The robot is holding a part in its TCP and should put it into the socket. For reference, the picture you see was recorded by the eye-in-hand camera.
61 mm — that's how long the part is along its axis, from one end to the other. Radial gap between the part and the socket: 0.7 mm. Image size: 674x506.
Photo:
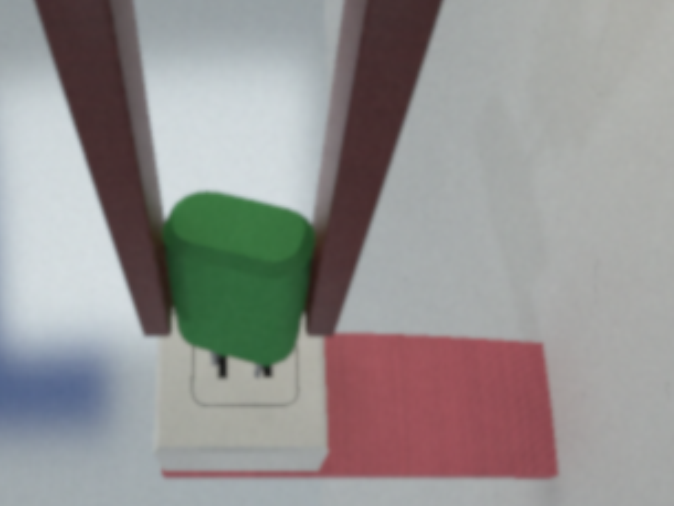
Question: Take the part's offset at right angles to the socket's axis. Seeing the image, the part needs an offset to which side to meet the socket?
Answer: The right
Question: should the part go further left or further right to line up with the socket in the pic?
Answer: further right
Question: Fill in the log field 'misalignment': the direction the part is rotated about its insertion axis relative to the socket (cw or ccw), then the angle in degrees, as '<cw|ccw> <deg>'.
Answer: cw 18
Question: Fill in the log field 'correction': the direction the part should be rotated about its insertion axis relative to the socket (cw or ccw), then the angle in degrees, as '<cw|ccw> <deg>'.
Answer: ccw 18
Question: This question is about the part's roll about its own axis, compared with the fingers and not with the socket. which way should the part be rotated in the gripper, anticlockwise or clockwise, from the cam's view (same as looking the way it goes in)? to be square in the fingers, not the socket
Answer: anticlockwise
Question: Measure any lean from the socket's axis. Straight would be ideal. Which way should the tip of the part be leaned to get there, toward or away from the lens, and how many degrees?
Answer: Away from the lens, 6°
